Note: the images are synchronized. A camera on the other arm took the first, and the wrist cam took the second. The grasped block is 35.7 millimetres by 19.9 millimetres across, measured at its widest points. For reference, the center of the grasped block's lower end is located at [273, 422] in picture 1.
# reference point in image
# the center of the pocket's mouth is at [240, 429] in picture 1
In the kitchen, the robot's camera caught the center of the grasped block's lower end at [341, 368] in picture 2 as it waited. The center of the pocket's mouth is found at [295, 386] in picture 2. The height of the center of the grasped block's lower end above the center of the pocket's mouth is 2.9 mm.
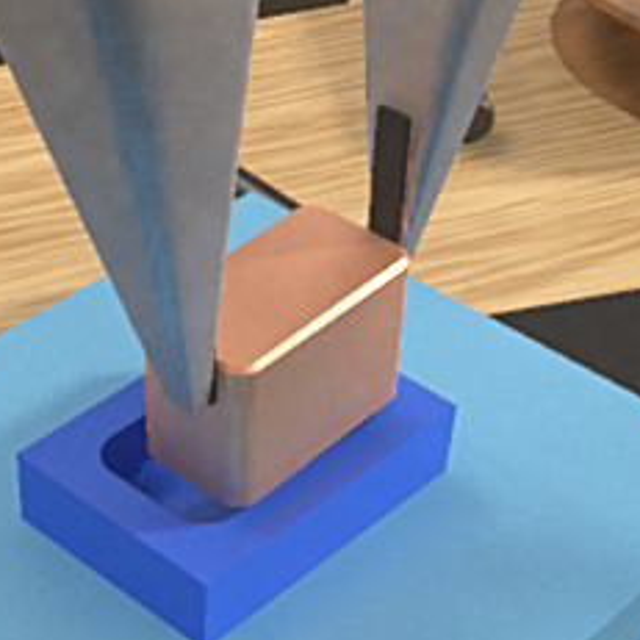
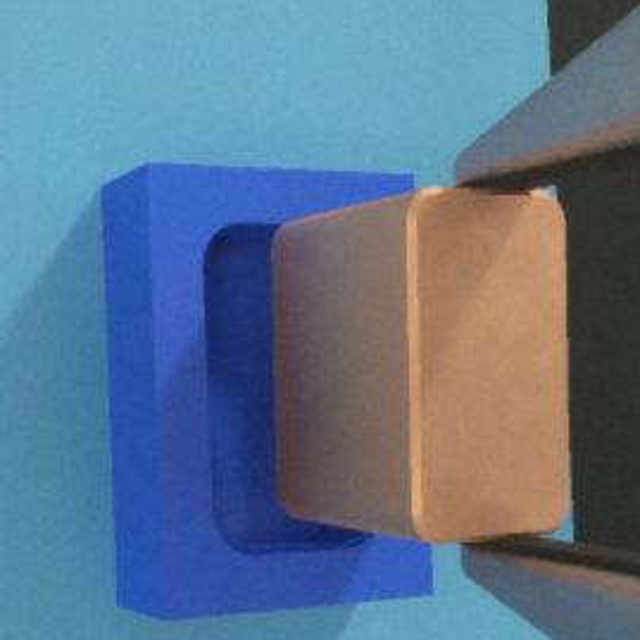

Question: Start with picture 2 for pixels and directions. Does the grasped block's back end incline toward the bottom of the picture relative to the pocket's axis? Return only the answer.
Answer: yes
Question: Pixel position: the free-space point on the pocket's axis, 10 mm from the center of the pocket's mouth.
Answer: [347, 382]
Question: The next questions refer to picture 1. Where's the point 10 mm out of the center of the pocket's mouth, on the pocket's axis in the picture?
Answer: [242, 375]
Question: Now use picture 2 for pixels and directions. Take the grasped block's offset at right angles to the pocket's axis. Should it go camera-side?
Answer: Yes.
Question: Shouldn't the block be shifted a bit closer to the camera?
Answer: Yes
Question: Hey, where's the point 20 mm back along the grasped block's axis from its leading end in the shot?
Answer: [460, 365]
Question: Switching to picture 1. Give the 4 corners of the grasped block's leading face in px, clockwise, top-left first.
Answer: [145, 451], [303, 339], [398, 393], [239, 513]
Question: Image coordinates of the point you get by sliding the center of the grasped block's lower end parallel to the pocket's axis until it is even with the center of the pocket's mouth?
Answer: [272, 437]
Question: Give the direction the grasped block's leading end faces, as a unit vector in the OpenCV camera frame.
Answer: [0.04, 0.66, 0.75]
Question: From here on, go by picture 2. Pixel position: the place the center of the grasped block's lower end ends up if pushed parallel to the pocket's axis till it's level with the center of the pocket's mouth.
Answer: [326, 370]
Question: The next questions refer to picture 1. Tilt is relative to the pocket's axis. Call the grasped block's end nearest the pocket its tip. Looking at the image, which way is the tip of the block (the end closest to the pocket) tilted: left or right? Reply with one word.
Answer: right
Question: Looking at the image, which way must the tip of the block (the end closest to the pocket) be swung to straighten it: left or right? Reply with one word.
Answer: left
